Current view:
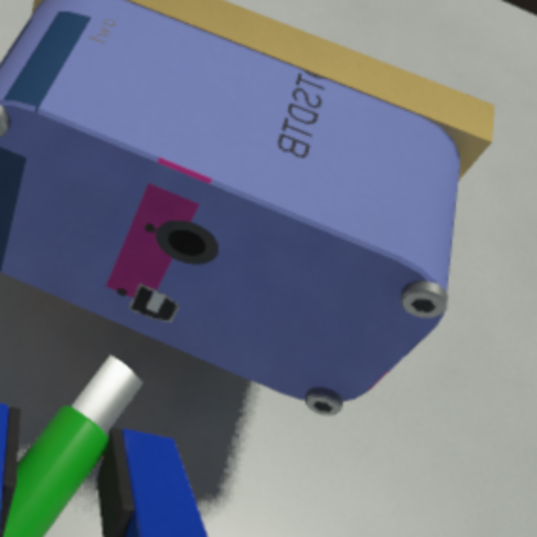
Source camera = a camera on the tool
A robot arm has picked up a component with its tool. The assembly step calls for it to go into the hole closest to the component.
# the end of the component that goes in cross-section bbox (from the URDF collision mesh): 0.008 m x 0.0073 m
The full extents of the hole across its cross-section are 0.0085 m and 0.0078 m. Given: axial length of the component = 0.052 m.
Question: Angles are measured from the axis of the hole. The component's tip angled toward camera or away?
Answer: toward
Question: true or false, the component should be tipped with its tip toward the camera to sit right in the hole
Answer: false
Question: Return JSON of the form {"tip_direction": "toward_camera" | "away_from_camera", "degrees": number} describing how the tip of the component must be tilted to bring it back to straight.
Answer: {"tip_direction": "away_from_camera", "degrees": 9}
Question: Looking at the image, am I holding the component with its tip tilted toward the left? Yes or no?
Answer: No
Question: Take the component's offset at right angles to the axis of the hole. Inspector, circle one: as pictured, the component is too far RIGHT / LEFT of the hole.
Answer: Left
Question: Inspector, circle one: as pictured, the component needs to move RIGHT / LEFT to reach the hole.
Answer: Right
